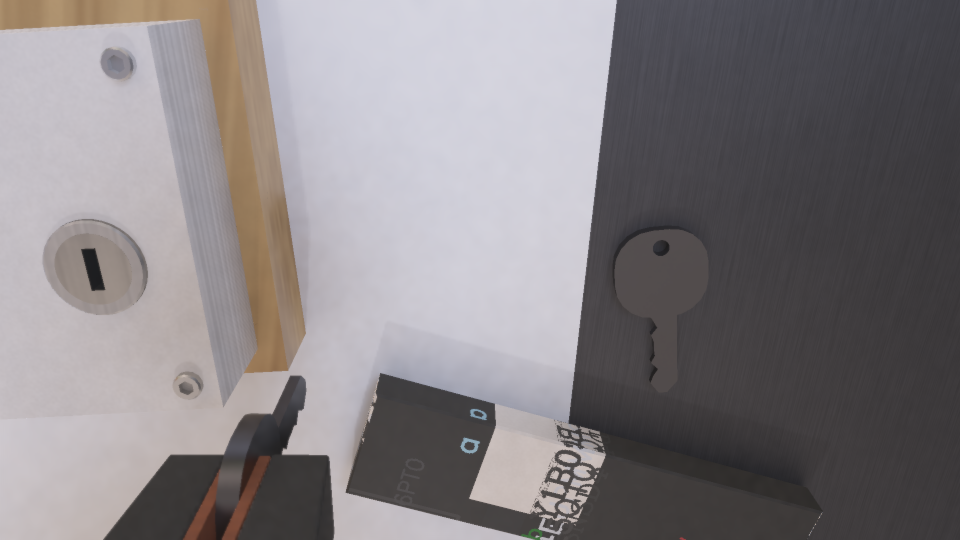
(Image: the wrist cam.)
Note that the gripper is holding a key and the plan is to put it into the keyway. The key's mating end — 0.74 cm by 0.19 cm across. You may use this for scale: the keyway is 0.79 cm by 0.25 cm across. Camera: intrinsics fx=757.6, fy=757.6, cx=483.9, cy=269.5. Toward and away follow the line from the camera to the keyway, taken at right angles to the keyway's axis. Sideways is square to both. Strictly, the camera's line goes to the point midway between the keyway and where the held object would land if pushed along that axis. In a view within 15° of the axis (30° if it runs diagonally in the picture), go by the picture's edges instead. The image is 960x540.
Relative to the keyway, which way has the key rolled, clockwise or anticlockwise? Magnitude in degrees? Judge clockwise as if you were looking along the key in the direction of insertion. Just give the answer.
Clockwise, 4°

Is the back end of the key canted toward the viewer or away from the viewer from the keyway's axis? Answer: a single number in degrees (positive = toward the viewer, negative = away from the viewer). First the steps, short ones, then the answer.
Tip at [300, 385]
20 mm back along its center line: [274, 447]
If it were straight, that would be at [274, 447]
The difference has a component of 0.0 px toward the viewer
At about 5.46 px/mm, that's 0.0 / 5.46 = 0.0 mm
Its back end leans asin(0.0 / 20) = 0° that way
Answer: 0
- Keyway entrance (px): [93, 269]
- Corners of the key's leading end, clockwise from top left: [294, 380], [305, 380], [306, 390], [295, 390]
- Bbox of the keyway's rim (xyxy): [81, 248, 105, 290]
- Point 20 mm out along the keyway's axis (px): [31, 316]
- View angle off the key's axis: 32°
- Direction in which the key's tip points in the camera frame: [-0.02, -0.35, 0.94]
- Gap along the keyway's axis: 2.5 mm
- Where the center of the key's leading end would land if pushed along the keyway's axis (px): [303, 378]
